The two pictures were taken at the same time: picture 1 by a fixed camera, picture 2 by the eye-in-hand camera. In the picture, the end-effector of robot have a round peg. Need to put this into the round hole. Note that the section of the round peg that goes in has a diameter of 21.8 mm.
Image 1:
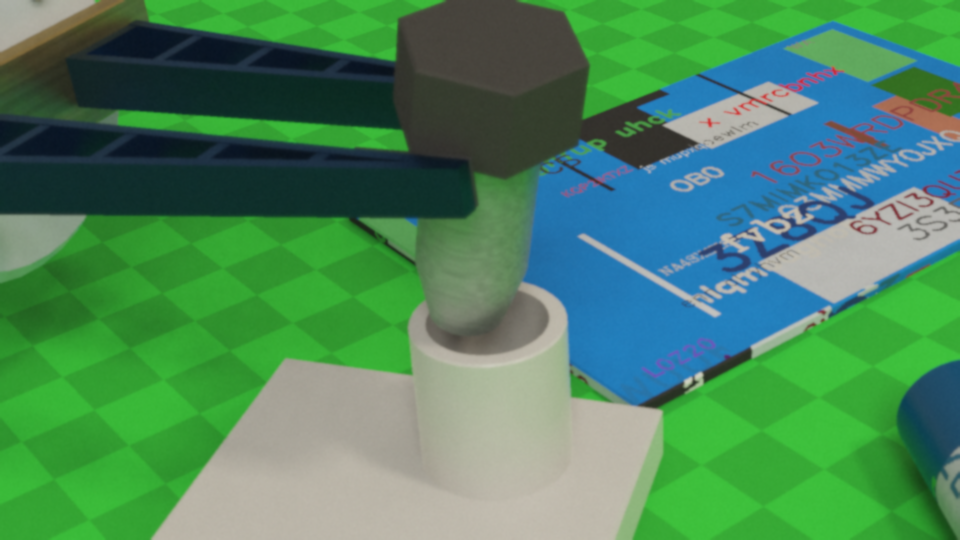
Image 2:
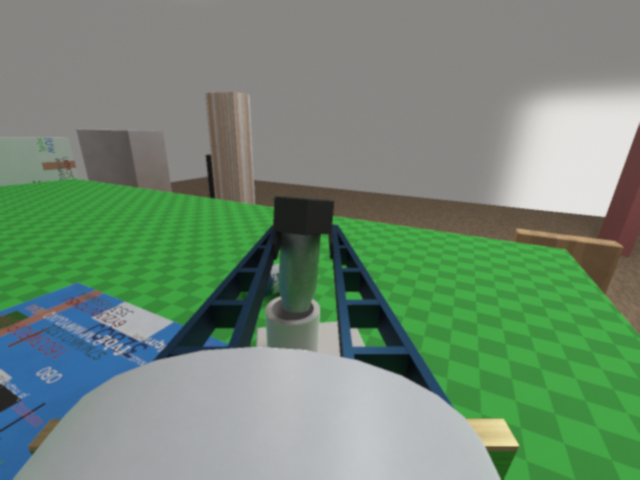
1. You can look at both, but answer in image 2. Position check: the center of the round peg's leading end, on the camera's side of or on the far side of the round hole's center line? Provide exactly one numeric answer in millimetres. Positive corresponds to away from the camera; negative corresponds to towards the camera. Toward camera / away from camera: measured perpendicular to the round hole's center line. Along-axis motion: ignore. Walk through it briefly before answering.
Image 2: tip at (296, 307), round hole at (292, 308)
Image 1: tip at (466, 311), round hole at (487, 320)
Let g be the gap along the axis, d the offset away from image 2's camera, and s the offset to the right in image 2
s ≈ 1.9 mm
In image 2 it looks 0.3 mm out along the axis: 0.84 g + 0.54 d = 0.3
In image 1 it looks -4.0 mm across the axis (right is positive): 0.91 d - 0.42 s = -4.0
Solving: g = 2.6 mm, d = -3.5 mm
Final answer: -3.5

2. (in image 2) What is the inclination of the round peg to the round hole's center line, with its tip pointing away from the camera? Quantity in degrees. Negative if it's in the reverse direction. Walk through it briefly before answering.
If it were straight, the round peg would be seen about 57° from end-on
It's seen about 68° from end-on
Its top leans 68 - 57 = 11° away from the camera, so its tip points towards the camera
Final answer: -11

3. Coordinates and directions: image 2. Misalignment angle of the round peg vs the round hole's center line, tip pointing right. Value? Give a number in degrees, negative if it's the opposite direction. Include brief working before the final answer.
Tip at (296, 307)
50 mm back along its center line: (301, 220)
If it were straight, that would be at (295, 223)
The difference has a component of 6.4 px right
At about 1.9 px/mm, that's 6.4 / 1.9 = 3.4 mm
Its top leans asin(3.4 / 50) = 4° that way, so its tip points left
Final answer: -4
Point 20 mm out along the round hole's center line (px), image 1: (480, 232)
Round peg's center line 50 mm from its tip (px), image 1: (487, 97)
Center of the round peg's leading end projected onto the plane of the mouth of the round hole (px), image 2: (296, 311)
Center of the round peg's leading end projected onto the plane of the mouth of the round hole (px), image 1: (467, 322)

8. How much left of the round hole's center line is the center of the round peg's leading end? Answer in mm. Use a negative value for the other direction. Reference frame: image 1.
+4.0

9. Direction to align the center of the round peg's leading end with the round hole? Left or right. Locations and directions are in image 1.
Right
